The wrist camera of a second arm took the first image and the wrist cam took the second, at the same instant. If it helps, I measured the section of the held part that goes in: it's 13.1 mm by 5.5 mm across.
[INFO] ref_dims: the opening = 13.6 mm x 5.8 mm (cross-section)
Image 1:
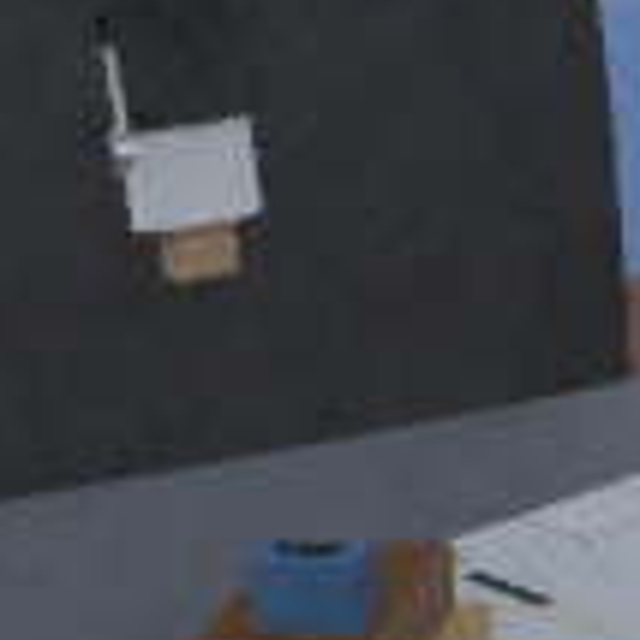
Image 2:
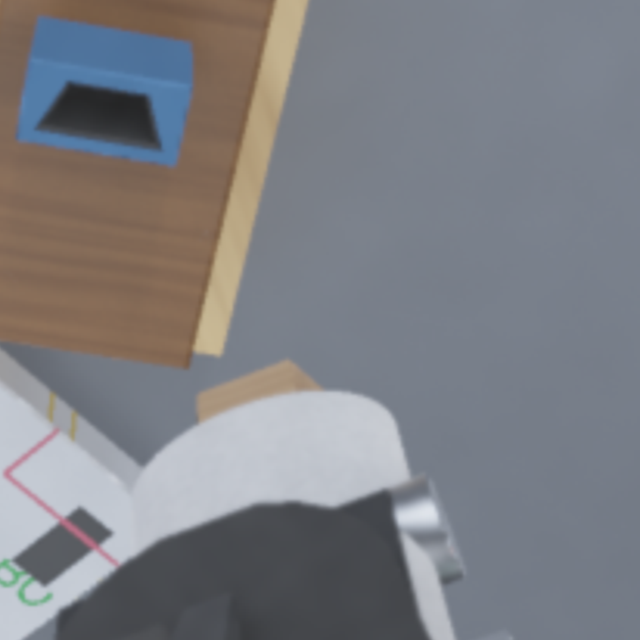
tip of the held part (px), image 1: (205, 274)
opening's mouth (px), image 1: (309, 548)
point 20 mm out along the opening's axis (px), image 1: (302, 436)
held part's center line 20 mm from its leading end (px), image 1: (188, 158)
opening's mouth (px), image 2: (103, 114)
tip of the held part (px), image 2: (255, 400)
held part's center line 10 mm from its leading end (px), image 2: (263, 472)
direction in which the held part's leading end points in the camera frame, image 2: [-0.04, -0.31, 0.95]
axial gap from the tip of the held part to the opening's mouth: 48.1 mm
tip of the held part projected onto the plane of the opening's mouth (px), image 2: (230, 145)
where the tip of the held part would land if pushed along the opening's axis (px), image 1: (230, 542)
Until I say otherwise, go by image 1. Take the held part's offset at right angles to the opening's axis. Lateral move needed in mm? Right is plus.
13.8 mm
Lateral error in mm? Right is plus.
-13.8 mm
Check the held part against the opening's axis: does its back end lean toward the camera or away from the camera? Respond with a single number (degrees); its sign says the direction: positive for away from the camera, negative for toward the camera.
-3
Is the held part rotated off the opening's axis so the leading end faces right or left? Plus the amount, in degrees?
right, 1°
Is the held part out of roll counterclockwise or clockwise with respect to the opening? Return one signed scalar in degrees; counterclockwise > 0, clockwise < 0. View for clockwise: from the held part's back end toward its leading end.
34
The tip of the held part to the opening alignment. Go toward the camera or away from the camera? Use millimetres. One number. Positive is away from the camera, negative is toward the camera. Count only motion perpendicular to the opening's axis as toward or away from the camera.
-6.8
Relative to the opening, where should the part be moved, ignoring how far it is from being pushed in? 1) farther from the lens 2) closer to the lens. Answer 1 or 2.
2
